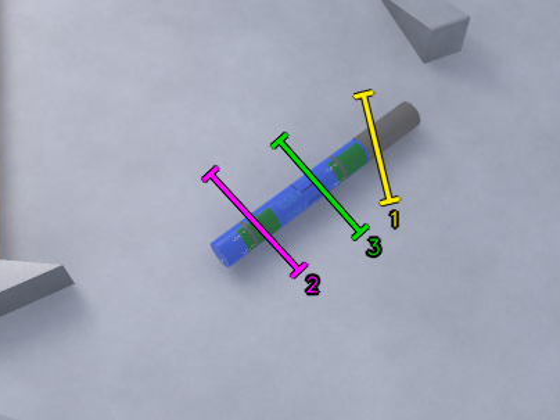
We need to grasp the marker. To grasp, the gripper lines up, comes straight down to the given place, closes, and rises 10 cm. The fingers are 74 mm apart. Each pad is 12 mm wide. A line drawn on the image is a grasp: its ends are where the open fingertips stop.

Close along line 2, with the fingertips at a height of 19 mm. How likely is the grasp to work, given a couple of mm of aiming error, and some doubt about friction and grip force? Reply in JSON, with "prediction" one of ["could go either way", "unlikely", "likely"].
{"prediction": "unlikely"}
